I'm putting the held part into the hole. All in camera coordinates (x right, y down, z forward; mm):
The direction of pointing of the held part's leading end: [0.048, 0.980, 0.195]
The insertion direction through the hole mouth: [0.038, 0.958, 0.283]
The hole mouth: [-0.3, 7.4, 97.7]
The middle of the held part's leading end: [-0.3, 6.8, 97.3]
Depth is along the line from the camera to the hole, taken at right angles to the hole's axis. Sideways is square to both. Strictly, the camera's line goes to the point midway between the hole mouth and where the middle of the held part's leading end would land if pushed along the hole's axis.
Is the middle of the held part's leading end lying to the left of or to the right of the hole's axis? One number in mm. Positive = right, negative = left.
0.0
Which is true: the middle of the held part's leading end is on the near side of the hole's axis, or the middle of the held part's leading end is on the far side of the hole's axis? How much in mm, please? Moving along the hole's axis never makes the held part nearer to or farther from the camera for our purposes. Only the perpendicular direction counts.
near side, 0.2 mm
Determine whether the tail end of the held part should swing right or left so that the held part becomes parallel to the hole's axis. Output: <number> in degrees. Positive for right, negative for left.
0
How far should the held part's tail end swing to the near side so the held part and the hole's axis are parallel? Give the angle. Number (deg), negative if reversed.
5
